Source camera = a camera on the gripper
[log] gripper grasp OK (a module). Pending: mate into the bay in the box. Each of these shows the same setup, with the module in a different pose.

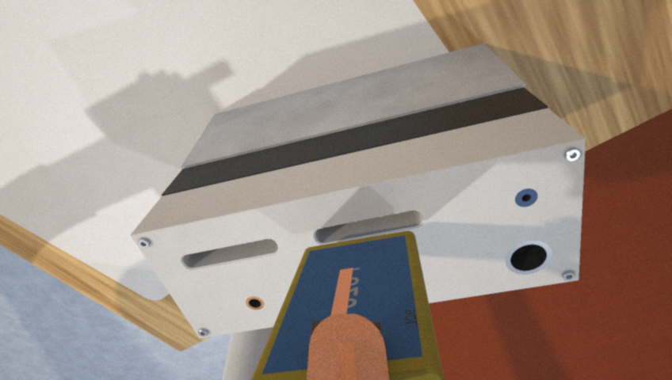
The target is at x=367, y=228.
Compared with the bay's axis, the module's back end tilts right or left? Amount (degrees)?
Left, 3 degrees
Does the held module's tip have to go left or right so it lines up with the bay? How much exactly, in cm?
Right, 0.41 cm
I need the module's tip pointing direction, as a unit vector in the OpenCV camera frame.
[0.11, -0.30, 0.95]
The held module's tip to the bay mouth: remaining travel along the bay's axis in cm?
1.20 cm

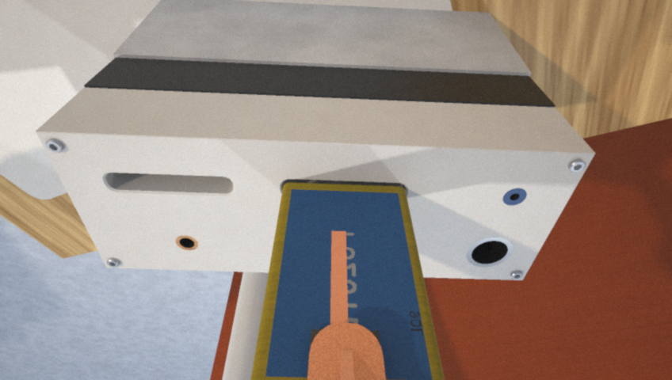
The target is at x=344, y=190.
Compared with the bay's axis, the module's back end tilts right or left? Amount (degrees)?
0 degrees
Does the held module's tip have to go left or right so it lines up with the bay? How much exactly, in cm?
0.00 cm
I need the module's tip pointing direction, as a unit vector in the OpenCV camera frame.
[0.00, -0.64, 0.77]
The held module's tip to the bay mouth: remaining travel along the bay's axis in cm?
0.01 cm

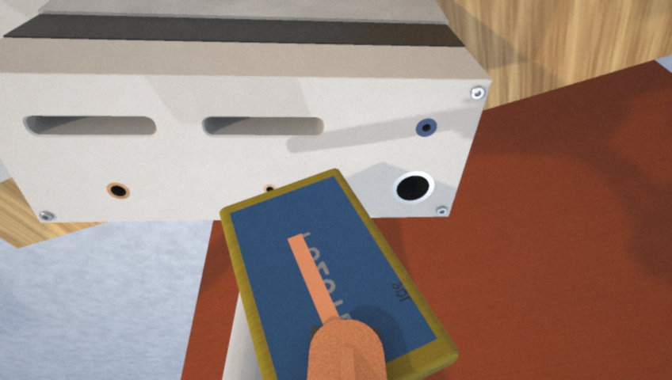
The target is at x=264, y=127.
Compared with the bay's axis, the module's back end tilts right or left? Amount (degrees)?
Right, 18 degrees
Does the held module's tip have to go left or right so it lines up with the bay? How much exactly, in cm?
Left, 0.96 cm
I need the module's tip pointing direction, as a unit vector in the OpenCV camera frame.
[-0.38, -0.61, 0.69]
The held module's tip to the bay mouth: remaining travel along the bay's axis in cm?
2.89 cm

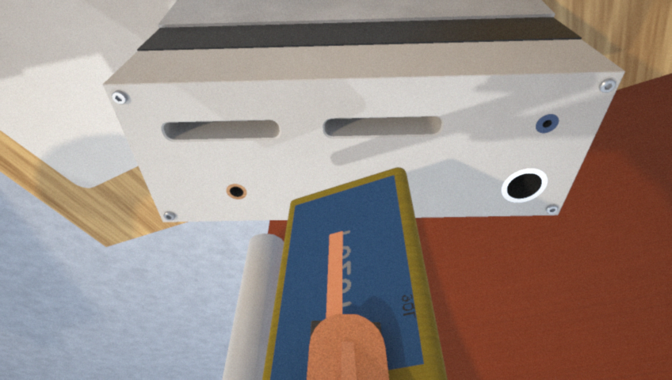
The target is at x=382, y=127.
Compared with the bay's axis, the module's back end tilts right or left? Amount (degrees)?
Left, 1 degree
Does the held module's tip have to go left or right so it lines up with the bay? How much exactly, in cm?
Right, 1.80 cm
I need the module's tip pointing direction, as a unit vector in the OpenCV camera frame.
[0.02, -0.64, 0.76]
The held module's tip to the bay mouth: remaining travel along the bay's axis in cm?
2.62 cm

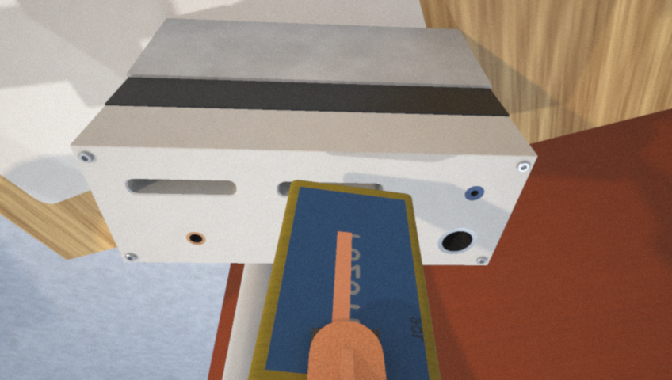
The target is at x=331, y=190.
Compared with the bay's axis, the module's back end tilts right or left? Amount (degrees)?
Left, 4 degrees
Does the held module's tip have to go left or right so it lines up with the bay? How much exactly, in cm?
Left, 0.91 cm
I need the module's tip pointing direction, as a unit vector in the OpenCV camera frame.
[0.05, -0.63, 0.77]
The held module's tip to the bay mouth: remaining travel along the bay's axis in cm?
2.32 cm

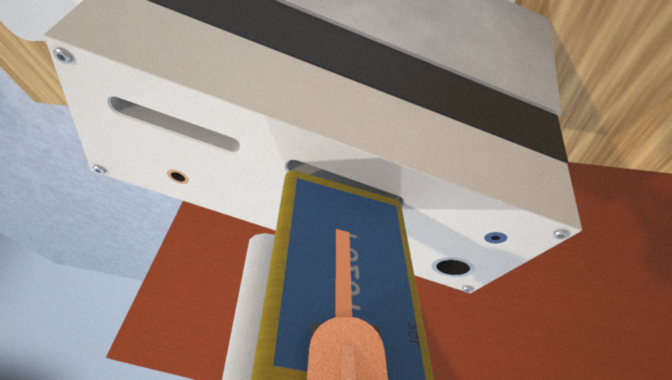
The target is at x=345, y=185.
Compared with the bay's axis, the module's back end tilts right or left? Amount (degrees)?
Right, 9 degrees
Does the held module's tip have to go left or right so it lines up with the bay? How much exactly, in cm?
Left, 0.01 cm
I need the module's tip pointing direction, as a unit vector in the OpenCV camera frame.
[0.00, -0.64, 0.77]
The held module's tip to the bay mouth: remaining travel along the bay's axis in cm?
0.32 cm

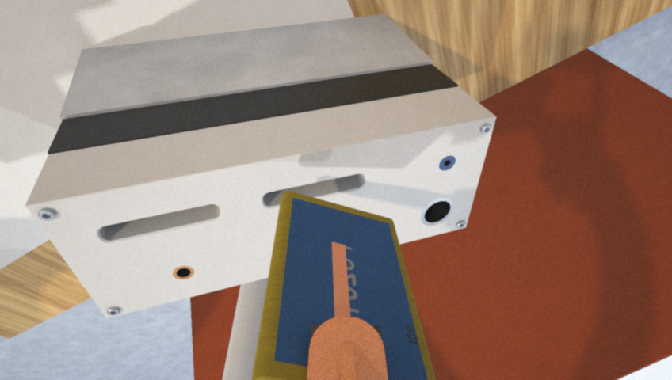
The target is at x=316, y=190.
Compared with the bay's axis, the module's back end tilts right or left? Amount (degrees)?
Left, 12 degrees
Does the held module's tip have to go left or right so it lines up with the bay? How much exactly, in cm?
Left, 0.56 cm
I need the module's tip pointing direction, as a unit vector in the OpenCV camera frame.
[-0.03, -0.52, 0.85]
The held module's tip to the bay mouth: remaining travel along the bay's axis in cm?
2.54 cm

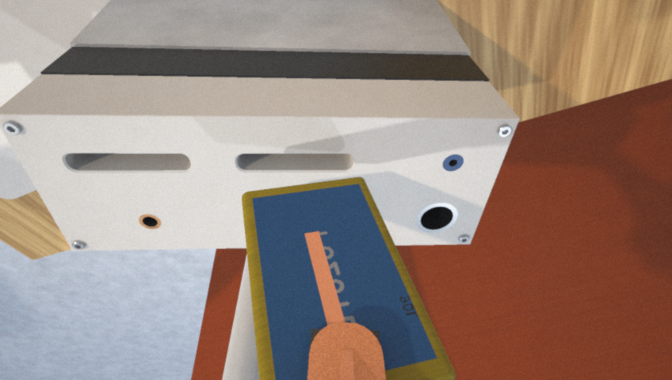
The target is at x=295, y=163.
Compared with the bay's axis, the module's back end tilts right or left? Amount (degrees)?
Right, 10 degrees
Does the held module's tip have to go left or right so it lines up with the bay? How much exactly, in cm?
Left, 0.40 cm
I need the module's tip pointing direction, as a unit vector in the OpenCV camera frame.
[-0.24, -0.64, 0.73]
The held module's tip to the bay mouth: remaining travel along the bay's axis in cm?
1.90 cm
